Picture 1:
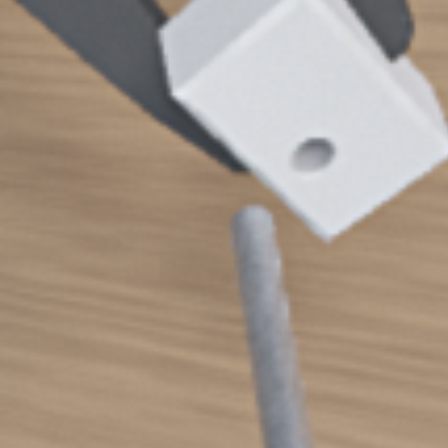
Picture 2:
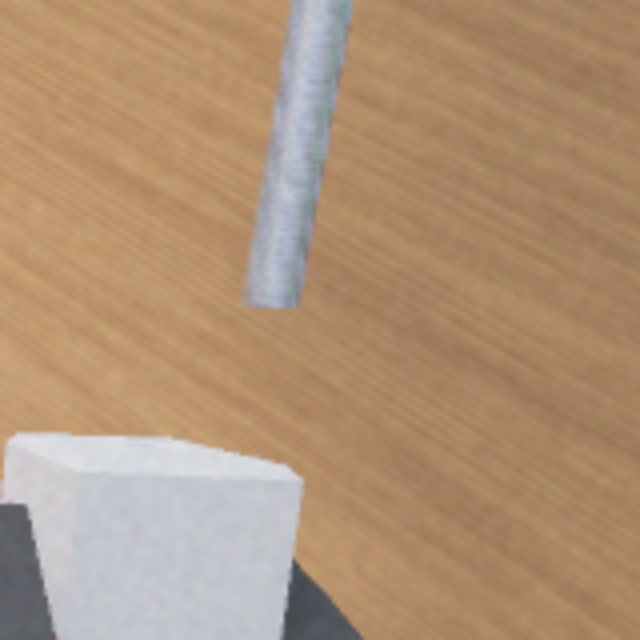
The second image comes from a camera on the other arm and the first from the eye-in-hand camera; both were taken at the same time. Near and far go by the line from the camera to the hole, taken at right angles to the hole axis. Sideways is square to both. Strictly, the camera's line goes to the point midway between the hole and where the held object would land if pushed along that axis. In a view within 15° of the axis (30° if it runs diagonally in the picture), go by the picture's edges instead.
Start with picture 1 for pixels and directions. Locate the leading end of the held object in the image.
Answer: [250, 224]

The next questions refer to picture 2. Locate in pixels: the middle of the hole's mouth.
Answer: [155, 445]

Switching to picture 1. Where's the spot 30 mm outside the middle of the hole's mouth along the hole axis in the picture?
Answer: [355, 299]

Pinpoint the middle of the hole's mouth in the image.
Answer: [312, 157]

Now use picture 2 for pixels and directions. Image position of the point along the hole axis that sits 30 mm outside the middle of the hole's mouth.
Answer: [189, 157]

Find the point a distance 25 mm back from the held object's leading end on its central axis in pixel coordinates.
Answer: [315, 38]

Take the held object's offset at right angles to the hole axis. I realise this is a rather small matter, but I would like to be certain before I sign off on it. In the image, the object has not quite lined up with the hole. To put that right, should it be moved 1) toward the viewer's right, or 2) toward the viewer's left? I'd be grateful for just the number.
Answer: 2

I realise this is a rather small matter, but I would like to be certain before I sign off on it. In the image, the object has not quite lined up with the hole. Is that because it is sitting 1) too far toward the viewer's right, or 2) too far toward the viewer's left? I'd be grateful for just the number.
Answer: 1

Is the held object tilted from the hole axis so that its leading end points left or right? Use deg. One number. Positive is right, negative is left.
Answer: -2

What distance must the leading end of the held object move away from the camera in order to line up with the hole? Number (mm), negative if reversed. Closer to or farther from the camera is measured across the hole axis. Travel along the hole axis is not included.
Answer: 5

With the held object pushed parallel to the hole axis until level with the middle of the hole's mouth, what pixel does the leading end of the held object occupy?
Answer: [250, 454]

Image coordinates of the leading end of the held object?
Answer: [269, 307]

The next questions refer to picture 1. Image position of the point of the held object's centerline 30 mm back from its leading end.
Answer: [277, 380]

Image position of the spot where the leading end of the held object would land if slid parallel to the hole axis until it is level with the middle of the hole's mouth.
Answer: [234, 158]

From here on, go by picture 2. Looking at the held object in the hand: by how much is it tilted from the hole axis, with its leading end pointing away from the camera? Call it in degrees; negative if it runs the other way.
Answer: 1

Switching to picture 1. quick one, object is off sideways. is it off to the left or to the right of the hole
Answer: to the left

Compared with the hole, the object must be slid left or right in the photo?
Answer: Right

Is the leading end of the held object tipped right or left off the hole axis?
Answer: right
